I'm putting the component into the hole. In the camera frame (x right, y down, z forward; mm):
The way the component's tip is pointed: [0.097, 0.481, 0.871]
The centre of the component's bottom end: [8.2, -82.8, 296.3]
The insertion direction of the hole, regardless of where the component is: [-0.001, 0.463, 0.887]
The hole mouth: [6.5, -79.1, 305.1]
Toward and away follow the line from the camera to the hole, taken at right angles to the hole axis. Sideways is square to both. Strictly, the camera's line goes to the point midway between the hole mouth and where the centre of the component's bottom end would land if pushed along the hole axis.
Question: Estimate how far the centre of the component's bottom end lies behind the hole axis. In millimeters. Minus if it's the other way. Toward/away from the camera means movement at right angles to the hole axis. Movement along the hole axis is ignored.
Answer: -0.7
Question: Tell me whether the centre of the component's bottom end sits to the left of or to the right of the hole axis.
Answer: Right
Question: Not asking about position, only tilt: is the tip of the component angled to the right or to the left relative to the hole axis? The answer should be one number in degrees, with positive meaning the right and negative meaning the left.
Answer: +6
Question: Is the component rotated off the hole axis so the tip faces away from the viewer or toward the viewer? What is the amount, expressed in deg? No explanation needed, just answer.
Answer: Toward, 1°
